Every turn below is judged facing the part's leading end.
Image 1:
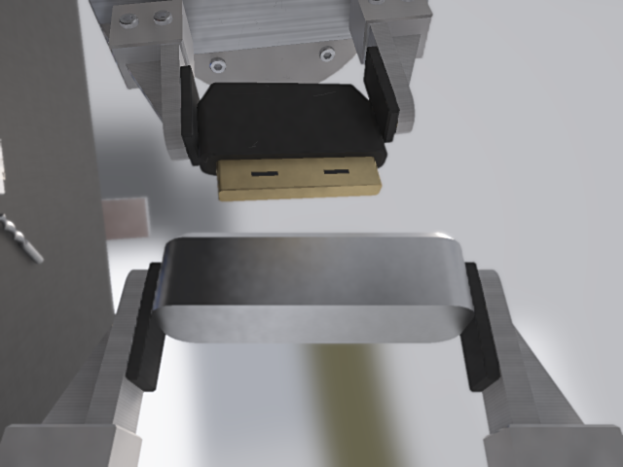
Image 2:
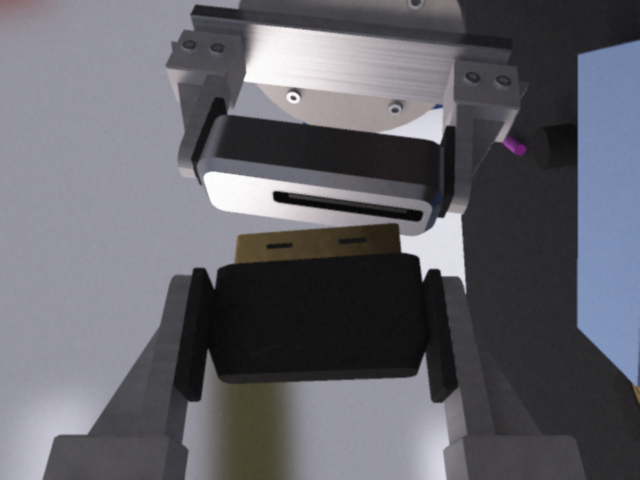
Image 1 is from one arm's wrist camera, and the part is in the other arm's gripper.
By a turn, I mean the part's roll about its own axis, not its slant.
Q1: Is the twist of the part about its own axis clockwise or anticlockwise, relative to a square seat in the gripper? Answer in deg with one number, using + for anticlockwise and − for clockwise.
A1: -8
